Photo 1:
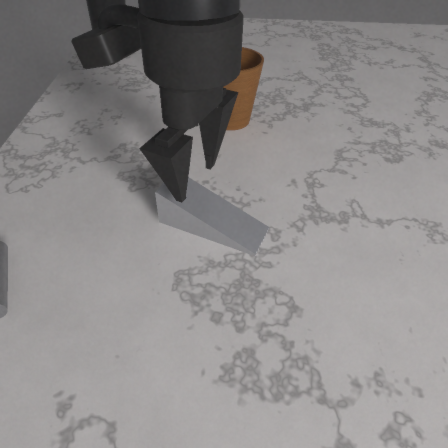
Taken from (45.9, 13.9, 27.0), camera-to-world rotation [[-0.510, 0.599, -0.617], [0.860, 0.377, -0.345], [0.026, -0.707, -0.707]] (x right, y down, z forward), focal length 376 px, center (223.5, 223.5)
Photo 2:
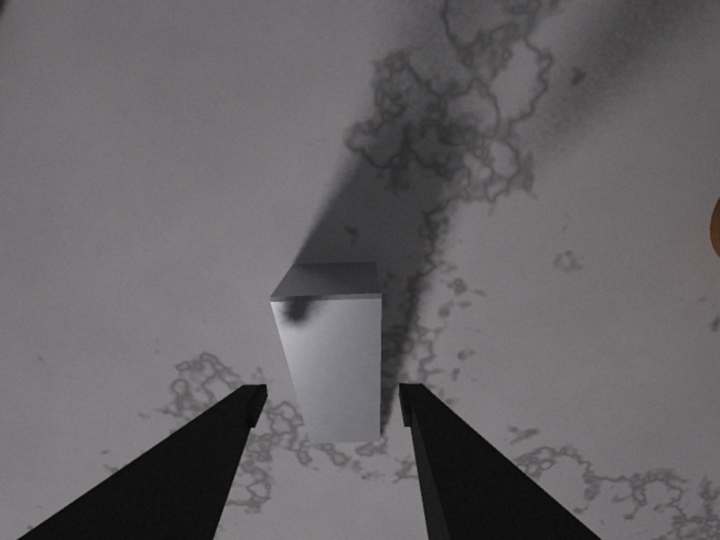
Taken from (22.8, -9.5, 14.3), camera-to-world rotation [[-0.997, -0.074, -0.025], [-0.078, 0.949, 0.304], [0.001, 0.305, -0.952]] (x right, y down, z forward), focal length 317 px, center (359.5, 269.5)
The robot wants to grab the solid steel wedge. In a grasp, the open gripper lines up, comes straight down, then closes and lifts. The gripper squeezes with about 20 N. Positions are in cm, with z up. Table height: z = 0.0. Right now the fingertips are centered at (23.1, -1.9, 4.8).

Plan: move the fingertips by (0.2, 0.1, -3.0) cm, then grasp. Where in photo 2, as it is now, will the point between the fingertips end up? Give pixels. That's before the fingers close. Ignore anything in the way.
(334, 347)

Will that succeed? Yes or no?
Yes

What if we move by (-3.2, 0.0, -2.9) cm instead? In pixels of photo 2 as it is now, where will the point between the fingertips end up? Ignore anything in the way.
(408, 350)

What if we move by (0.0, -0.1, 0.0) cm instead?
(333, 387)

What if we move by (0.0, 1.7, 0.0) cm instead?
(330, 426)
